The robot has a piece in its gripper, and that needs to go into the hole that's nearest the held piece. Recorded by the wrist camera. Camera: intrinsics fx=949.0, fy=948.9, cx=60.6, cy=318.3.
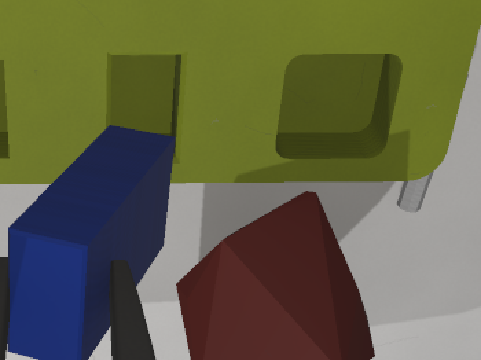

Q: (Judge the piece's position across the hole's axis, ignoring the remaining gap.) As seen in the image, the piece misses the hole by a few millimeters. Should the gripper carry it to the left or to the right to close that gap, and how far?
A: To the right, 3.9 mm
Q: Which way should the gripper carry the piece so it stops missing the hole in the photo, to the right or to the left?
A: It should carry it to the right.
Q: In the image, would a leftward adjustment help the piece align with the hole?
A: No
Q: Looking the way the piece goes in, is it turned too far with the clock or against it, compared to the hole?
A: With it
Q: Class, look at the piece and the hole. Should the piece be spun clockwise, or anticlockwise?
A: anticlockwise
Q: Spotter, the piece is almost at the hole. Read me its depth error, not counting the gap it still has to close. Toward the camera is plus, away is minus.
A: +4.2 mm
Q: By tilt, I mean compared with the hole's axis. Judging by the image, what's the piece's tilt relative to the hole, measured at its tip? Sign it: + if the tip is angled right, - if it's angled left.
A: 20.3°
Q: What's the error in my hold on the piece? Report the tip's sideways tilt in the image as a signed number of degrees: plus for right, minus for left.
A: 20.3°
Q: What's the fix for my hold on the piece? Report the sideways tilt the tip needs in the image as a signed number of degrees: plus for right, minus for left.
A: -20.3°
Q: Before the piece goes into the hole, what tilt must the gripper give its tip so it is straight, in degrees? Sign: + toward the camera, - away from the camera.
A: +8.5°
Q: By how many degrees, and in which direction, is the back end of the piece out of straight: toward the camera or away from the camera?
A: 8.5°, toward the camera
